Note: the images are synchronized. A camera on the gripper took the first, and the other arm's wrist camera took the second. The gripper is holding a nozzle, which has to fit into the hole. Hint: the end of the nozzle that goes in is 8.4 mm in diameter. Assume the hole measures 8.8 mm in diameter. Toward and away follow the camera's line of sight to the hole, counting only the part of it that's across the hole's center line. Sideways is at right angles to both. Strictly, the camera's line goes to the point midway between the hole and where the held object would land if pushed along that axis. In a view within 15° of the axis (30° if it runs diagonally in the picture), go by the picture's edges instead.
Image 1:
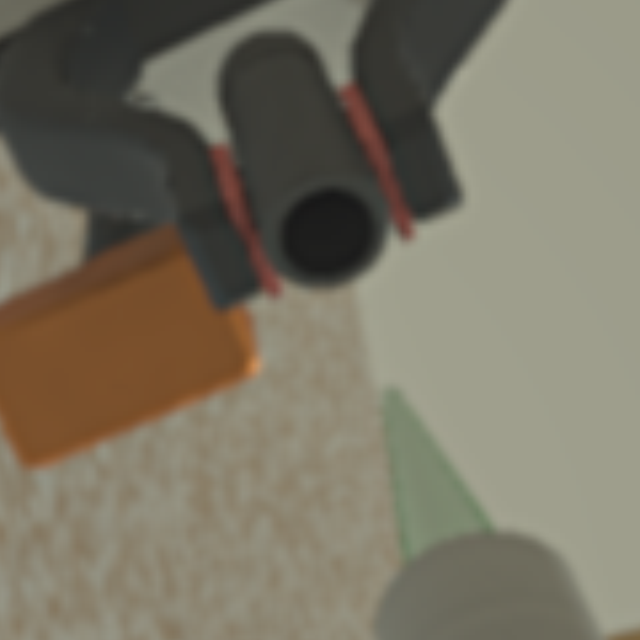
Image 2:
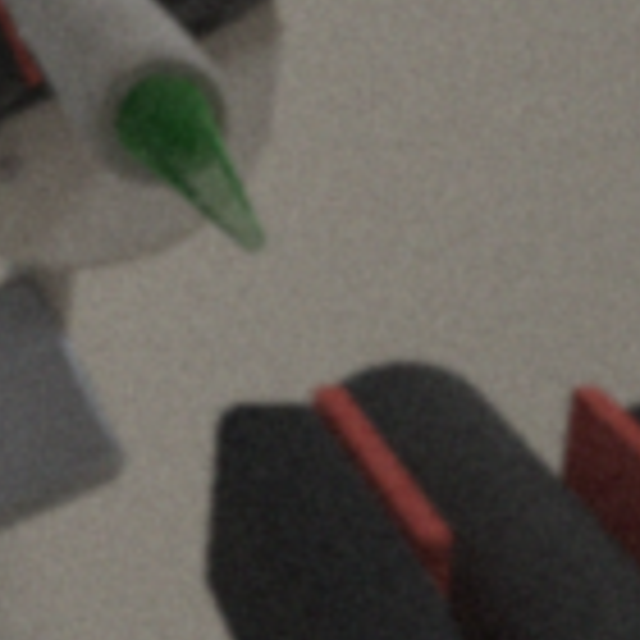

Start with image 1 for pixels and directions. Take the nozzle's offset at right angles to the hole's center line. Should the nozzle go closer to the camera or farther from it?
Closer
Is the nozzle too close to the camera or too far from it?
Too far
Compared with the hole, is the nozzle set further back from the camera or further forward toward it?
Further back
